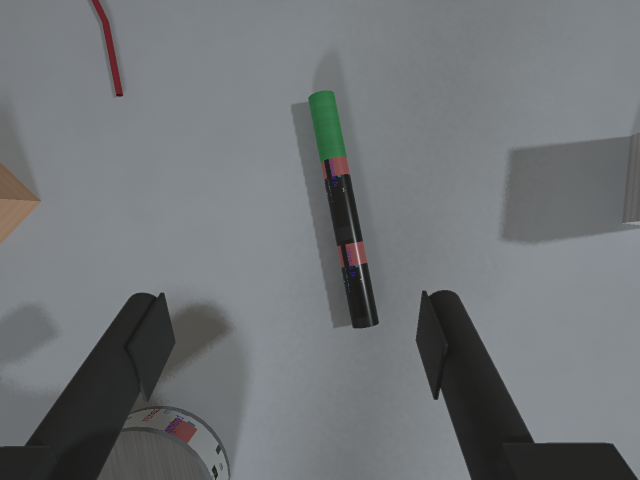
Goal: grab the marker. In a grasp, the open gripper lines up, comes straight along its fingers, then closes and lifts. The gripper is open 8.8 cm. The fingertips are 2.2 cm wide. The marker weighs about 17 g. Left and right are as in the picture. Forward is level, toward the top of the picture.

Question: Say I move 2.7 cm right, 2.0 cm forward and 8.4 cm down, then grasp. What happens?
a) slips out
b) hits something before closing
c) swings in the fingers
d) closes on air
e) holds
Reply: a

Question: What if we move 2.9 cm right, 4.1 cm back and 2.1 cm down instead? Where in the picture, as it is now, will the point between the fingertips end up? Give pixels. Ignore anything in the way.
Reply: (369, 411)

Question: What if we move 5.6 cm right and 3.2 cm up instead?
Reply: (490, 334)
